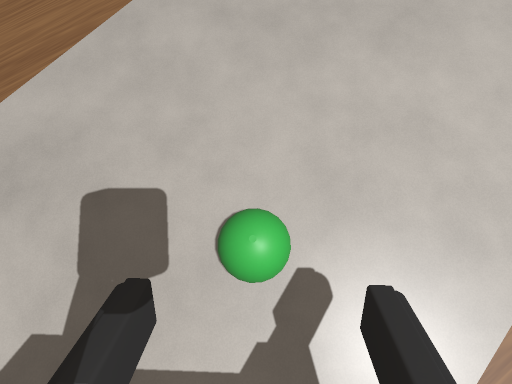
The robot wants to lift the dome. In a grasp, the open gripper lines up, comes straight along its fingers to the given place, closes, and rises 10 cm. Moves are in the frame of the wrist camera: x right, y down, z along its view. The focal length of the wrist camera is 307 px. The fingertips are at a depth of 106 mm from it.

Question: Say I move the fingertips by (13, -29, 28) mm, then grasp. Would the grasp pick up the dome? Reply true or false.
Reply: false

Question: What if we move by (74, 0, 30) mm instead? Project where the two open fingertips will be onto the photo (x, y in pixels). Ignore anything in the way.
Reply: (343, 277) and (508, 281)

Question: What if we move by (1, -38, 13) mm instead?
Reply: (168, 192) and (354, 196)
